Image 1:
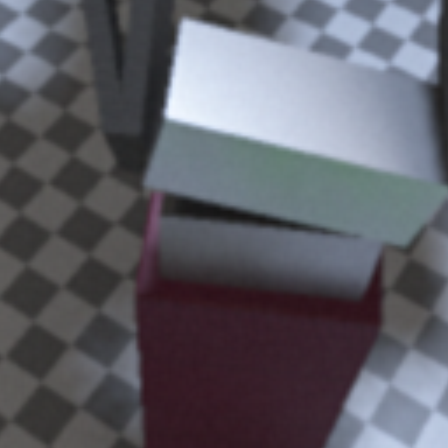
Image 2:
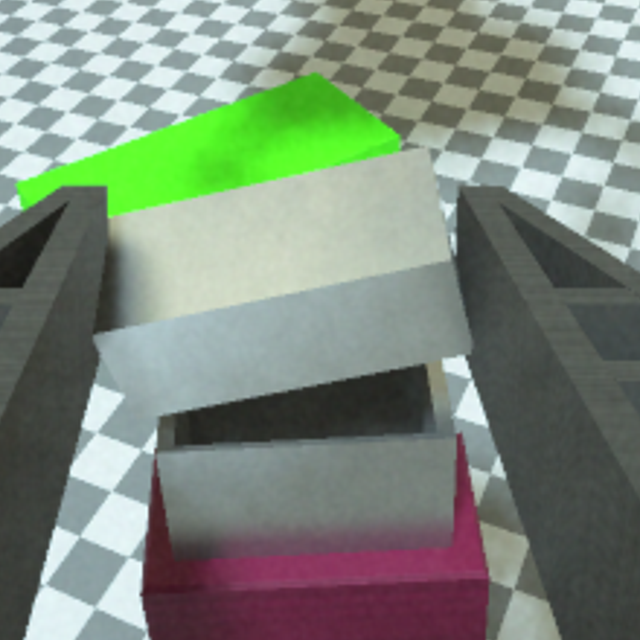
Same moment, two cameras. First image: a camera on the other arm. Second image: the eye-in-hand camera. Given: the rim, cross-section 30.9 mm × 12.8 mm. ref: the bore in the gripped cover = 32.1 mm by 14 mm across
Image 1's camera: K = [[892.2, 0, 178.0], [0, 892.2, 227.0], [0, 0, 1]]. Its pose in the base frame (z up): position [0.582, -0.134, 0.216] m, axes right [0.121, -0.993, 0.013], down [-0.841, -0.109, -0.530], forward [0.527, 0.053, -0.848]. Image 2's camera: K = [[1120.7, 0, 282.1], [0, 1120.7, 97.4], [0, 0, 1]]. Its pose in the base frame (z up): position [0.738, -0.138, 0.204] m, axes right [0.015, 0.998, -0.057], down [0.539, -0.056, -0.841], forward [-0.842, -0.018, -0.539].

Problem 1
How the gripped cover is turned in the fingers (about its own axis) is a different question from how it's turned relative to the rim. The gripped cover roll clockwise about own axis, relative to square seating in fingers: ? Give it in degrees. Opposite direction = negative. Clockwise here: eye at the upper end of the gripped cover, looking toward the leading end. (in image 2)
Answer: -1
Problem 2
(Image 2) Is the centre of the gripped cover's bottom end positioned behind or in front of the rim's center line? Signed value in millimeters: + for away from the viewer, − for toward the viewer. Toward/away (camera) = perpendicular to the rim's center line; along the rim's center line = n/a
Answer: 2
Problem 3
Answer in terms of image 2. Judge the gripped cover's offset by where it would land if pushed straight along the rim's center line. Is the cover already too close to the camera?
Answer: No
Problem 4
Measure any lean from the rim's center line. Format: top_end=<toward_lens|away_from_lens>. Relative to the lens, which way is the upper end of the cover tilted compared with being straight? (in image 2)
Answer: top_end=toward_lens
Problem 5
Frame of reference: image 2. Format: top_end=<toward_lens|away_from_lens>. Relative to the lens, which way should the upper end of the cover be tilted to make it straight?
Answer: top_end=away_from_lens
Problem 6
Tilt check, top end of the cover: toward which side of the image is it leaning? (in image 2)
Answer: Left
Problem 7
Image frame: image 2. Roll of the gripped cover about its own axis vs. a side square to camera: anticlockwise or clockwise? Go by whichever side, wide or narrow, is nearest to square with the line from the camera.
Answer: clockwise
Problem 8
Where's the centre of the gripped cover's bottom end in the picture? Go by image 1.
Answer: [279, 168]
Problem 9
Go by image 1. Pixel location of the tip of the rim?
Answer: [274, 189]
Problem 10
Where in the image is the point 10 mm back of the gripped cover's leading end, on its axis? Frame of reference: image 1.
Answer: [304, 119]
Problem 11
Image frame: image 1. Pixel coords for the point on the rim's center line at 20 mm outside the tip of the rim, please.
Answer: [291, 96]
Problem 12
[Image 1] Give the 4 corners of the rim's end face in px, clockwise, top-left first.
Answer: [170, 142], [384, 164], [384, 240], [159, 215]
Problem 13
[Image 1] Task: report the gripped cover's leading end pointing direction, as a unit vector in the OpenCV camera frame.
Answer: [-0.23, 0.55, 0.81]
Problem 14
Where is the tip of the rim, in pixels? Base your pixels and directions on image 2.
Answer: [303, 397]
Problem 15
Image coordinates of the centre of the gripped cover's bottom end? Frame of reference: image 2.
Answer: [300, 326]
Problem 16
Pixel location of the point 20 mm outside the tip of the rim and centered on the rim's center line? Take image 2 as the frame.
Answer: [294, 254]
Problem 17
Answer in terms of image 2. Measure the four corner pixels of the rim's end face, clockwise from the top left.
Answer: [164, 361], [440, 346], [456, 437], [155, 453]
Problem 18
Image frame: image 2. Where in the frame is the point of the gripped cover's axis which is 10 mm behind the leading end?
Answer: [274, 260]
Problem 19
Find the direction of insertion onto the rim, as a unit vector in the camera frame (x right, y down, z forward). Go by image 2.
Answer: [0.06, 0.84, 0.54]
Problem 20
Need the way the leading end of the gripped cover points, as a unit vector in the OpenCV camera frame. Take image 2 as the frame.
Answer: [0.26, 0.78, 0.57]
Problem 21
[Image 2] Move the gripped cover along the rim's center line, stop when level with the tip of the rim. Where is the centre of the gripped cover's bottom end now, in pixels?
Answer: [303, 382]
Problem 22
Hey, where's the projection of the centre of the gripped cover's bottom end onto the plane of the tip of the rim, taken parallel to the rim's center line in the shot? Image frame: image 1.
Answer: [272, 202]
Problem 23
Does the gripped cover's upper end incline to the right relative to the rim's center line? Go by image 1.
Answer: yes
